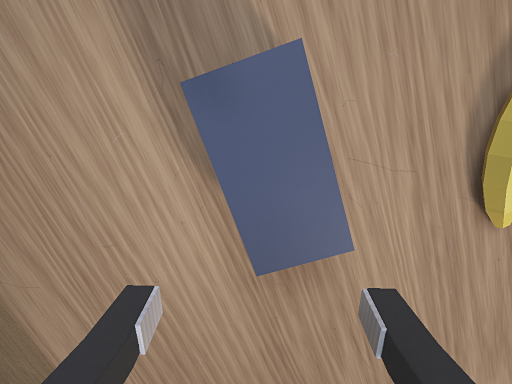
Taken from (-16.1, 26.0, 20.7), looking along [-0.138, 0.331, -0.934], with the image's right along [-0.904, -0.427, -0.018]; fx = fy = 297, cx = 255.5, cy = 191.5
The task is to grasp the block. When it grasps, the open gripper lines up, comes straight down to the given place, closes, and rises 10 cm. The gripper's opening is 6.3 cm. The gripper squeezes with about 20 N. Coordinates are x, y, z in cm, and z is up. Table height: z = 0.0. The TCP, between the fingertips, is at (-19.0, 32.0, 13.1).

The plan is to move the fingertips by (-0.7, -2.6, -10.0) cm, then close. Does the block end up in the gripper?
No

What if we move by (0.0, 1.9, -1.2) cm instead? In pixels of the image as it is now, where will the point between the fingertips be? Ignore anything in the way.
(237, 313)

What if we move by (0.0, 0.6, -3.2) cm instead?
(253, 258)

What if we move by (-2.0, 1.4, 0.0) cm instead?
(295, 349)
